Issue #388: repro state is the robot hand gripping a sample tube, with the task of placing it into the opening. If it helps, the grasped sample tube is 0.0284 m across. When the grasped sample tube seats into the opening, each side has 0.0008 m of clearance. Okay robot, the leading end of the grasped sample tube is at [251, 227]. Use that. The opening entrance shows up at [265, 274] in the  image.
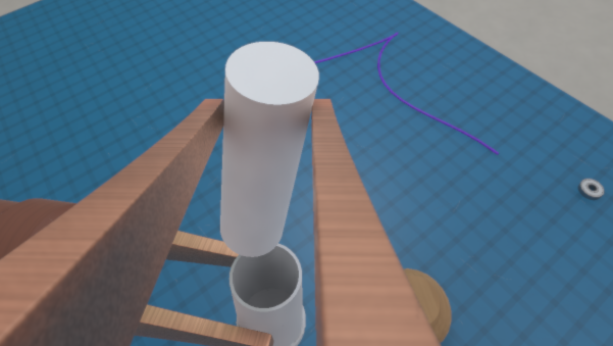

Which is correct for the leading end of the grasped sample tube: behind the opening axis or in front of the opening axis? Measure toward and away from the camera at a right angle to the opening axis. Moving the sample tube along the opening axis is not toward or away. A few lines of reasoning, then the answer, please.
Tip at [251, 227], opening at [265, 274]
Gap along the axis ≈ 14.2 mm
Pushed straight in, it lands at [254, 244]
Its miss has a component of 31.3 px away from the viewer
Scale that way ≈ 1.99 px/mm
Offset = 31.3 / 1.99 = 15.7 mm
Answer: Behind

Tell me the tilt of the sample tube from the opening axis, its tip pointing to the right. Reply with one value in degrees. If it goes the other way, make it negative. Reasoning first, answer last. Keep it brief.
Tip at [251, 227]
50 mm back along its center line: [260, 161]
If it were straight, that would be at [241, 152]
The difference has a component of 18.1 px to the right
At about 2.65 px/mm, that's 18.1 / 2.65 = 6.8 mm
Its tail end leans asin(6.8 / 50) = 8° that way, so its tip points to the left
Answer: -8

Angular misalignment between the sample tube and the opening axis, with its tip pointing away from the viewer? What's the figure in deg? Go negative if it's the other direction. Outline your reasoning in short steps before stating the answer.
If it were straight, the sample tube would be seen about 34° from end-on
It's seen about 28° from end-on
Its tail end leans 34 - 28 = 6° toward the viewer, so its tip points away from the viewer
Answer: +6

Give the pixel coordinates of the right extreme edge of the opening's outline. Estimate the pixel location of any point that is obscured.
[298, 268]

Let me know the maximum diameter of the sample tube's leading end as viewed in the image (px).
56 px

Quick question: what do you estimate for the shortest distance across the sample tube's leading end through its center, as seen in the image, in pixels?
51 px

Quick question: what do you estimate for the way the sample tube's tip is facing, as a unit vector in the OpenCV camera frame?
[-0.13, 0.71, 0.69]

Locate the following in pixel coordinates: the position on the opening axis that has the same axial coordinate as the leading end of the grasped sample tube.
[263, 257]
